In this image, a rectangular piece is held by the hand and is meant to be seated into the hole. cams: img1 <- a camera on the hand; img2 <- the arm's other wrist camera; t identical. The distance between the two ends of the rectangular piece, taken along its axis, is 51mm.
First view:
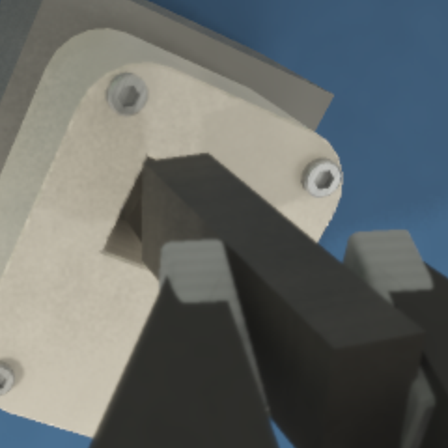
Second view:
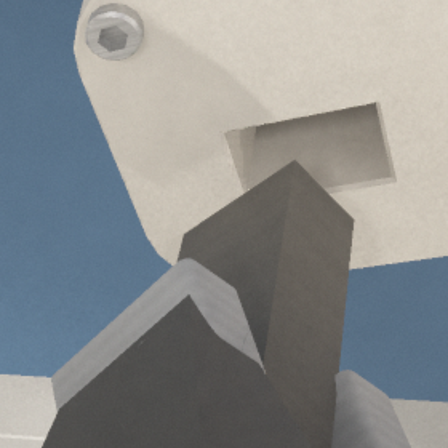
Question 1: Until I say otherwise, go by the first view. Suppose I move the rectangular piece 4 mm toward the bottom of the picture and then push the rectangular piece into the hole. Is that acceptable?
No. Swing the rectangular piece's rear end 6 degrees to the left and 3 degrees toward the top of the picture, pivoting on its tip. Roll it 27 degrees clockwise, as seen from its rear end. Then make that move, and slide it straight in.

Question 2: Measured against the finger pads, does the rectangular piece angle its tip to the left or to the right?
left
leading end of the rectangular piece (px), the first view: (174, 207)
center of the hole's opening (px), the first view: (155, 216)
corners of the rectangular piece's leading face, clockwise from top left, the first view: (142, 161), (207, 152), (203, 251), (141, 260)
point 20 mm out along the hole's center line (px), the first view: (194, 268)
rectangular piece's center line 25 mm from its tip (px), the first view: (252, 286)
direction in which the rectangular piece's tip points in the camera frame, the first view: [-0.26, -0.49, 0.83]
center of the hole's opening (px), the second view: (307, 157)
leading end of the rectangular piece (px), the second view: (266, 226)
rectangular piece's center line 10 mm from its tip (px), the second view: (256, 288)
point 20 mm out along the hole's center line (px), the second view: (294, 296)
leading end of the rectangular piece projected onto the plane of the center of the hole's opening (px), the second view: (272, 173)
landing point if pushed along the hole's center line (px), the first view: (159, 189)
